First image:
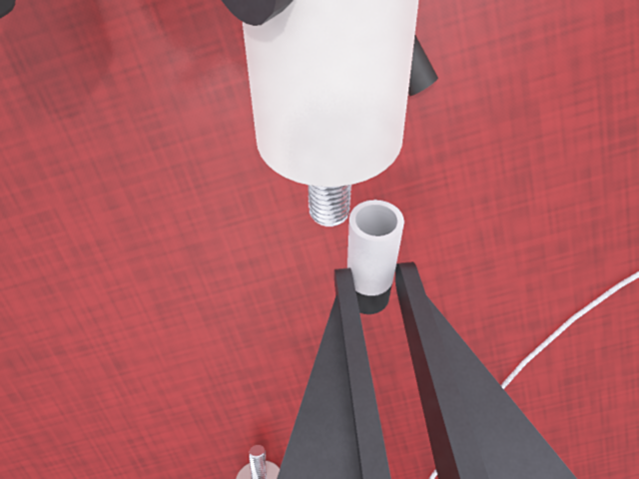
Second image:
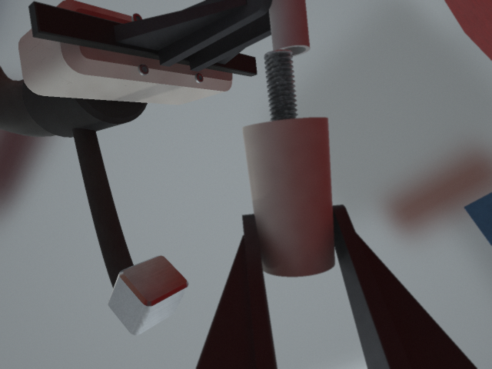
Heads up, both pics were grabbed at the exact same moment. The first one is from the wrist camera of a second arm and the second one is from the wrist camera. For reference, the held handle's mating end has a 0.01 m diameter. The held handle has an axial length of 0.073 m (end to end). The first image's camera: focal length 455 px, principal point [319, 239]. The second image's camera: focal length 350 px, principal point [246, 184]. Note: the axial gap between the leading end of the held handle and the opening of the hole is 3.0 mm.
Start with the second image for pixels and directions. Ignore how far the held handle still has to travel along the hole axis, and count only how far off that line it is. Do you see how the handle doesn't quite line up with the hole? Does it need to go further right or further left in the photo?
It needs to go further right.

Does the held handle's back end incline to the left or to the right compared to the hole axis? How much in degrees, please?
Left, 1 degree

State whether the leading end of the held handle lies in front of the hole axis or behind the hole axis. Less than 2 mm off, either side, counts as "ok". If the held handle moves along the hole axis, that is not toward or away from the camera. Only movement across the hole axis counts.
In front
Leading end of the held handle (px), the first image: [329, 211]
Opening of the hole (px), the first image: [376, 219]
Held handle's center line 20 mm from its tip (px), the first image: [329, 148]
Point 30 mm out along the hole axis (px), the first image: [388, 119]
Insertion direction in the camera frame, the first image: [0.02, 0.62, 0.78]
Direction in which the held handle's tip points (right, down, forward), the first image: [0.02, 0.61, 0.79]
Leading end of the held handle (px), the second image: [278, 53]
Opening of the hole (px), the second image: [291, 51]
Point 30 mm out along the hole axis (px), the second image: [299, 133]
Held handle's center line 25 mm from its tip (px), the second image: [284, 127]
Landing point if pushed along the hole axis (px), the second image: [277, 44]
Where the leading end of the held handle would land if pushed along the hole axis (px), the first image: [329, 219]
